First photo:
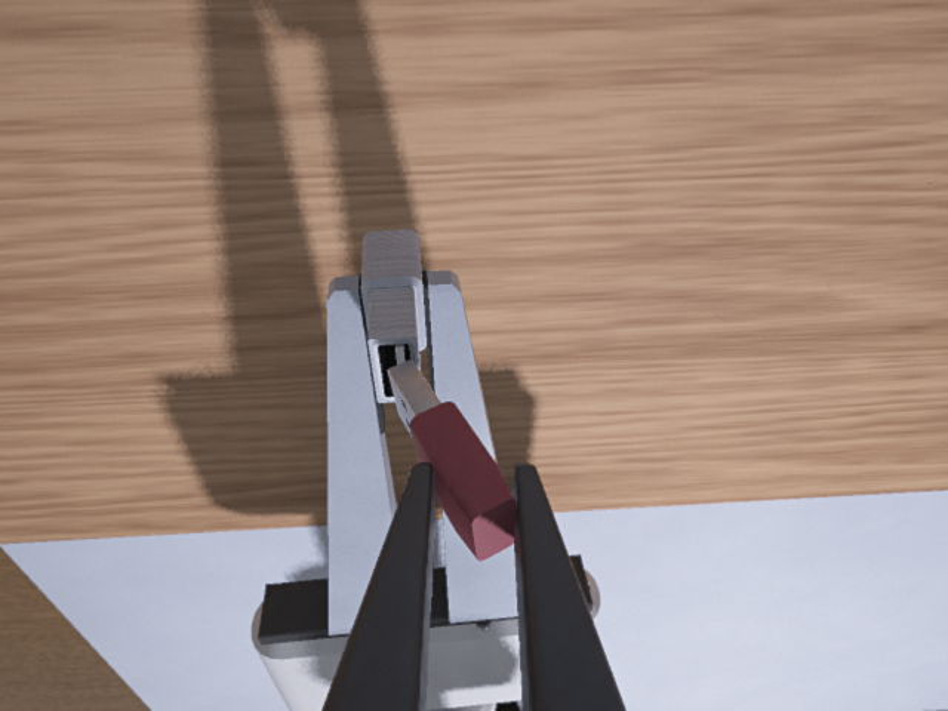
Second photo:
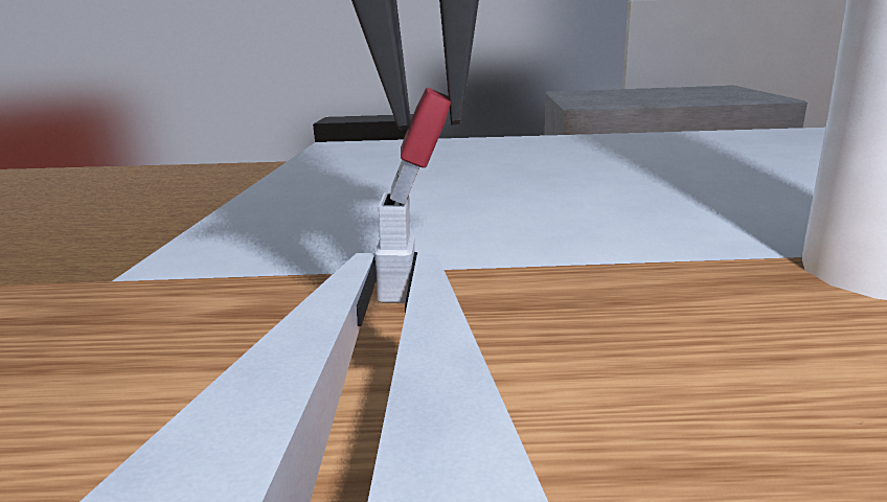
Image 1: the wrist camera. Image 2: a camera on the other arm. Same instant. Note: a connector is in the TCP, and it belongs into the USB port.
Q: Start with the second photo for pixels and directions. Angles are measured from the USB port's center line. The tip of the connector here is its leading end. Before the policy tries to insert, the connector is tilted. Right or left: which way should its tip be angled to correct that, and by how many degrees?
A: Right, 23 degrees
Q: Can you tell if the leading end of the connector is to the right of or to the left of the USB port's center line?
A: right
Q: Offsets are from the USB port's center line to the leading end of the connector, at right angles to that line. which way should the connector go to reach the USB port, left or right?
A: left
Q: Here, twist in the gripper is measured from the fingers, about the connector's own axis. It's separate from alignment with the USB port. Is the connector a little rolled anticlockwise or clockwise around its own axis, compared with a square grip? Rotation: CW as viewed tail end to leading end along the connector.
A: anticlockwise
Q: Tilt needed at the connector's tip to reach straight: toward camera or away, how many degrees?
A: Toward, 2°
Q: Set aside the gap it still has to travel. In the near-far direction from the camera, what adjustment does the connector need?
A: Move it farther from the camera.
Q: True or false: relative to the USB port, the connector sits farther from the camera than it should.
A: False
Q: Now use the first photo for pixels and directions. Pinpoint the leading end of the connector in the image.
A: (404, 387)
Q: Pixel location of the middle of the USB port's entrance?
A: (396, 371)
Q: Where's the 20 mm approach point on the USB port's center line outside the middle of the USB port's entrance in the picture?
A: (398, 467)
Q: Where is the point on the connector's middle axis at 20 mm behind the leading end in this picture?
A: (458, 472)
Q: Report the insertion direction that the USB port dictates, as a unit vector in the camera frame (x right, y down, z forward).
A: [-0.10, -0.69, 0.71]
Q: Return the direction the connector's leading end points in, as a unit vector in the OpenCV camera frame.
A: [-0.48, -0.61, 0.63]
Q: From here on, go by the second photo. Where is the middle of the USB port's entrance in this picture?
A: (394, 199)
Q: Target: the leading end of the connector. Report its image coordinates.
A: (397, 195)
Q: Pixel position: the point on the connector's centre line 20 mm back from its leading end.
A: (423, 132)
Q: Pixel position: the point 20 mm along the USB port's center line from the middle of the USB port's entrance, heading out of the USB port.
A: (392, 132)
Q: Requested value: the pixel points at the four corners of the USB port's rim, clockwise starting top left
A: (387, 194), (404, 194), (401, 205), (383, 205)
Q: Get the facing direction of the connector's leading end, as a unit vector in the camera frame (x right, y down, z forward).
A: [-0.39, 0.86, 0.33]
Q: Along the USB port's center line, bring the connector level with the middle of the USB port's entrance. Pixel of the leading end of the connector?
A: (397, 201)
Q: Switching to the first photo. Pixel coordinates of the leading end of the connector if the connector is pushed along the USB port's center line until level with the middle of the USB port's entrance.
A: (404, 379)
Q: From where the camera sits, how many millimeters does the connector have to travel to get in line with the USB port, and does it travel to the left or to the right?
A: 1.3 mm, to the left
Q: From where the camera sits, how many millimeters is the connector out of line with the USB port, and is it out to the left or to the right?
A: 1.3 mm, to the right
